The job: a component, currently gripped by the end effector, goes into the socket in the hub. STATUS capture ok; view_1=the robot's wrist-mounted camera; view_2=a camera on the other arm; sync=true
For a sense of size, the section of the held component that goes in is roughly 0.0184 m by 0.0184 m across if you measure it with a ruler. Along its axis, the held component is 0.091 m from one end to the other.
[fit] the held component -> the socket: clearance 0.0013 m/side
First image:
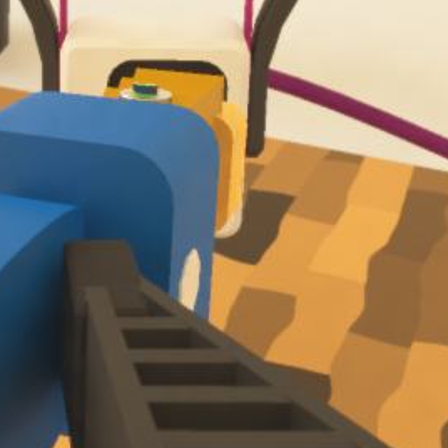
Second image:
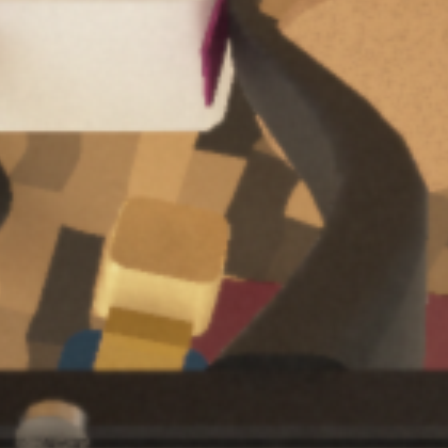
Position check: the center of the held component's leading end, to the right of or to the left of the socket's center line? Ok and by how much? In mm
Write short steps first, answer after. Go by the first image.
Leading end at x=187, y=152, socket at x=165, y=117
Gap along the axis ≈ 28.8 mm
Pushed straight in, it lands at x=183, y=103
Its miss has a component of 18.4 px to the right
Scale that way ≈ 5.51 px/mm
Offset = 18.4 / 5.51 = 3.3 mm
Answer: Right, 3.3 mm

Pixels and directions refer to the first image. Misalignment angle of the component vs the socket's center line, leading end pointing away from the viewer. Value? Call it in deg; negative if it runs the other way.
4

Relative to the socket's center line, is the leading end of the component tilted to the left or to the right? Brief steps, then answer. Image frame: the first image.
Leading end at x=187, y=152
50 mm back along its center line: x=79, y=257
If it were straight, that would be at x=197, y=288
The difference has a component of 117.3 px to the left
At about 8.56 px/mm, that's 117.3 / 8.56 = 13.7 mm
Its tail end leans asin(13.7 / 50) = 16° that way, so its leading end points to the right
Answer: Right

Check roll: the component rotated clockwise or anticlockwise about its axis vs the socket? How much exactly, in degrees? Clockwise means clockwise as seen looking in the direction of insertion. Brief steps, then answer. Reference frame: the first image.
Across its leading end, its midline runs from x=134, y=146 to x=242, y=160
Matched to the socket, that would run from x=134, y=146 to x=242, y=159
So it's rolled about 1° clockwise
Answer: Clockwise, 1 deg

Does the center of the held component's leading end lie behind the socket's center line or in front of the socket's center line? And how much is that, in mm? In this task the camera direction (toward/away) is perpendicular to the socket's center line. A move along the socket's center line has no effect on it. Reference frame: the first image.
In front, 2.5 mm

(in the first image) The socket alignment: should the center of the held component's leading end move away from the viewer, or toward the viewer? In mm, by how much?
Away, 2.5 mm
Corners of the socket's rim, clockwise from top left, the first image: x=109, y=61, x=226, y=63, x=221, y=172, x=107, y=168
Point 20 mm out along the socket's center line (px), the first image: x=166, y=151
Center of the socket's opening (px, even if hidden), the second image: x=137, y=79
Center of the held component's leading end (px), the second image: x=171, y=238
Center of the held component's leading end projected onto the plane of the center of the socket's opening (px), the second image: x=154, y=89

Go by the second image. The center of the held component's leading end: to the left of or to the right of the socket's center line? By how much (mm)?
Right, 2.4 mm

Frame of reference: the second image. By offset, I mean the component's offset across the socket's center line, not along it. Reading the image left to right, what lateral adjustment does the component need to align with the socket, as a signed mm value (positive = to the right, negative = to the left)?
-2.4 mm

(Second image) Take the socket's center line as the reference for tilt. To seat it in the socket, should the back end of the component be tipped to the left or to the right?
right

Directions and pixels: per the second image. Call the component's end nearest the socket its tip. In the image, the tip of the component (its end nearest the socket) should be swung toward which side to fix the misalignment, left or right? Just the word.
left
